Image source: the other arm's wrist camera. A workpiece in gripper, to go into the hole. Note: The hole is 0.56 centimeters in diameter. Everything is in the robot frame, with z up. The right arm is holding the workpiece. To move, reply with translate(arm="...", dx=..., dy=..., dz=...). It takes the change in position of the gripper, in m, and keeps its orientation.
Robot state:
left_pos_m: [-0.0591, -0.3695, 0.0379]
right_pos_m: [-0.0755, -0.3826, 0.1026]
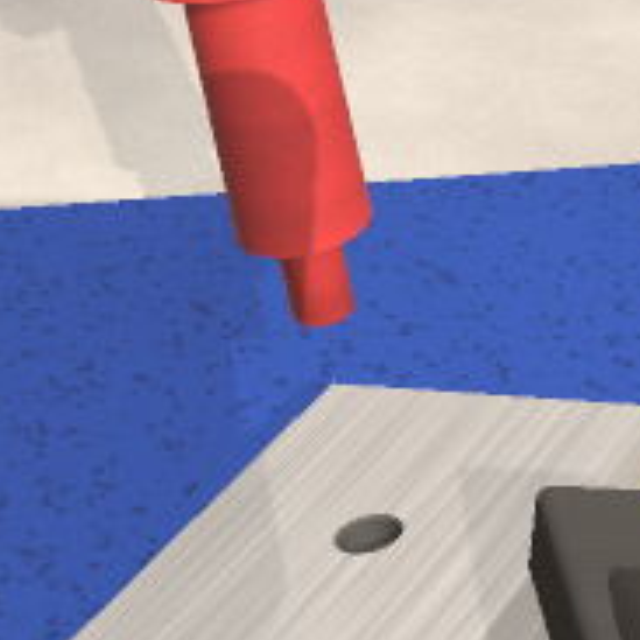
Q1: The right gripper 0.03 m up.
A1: translate(arm="right", dx=0.0000, dy=0.0000, dz=0.0300)
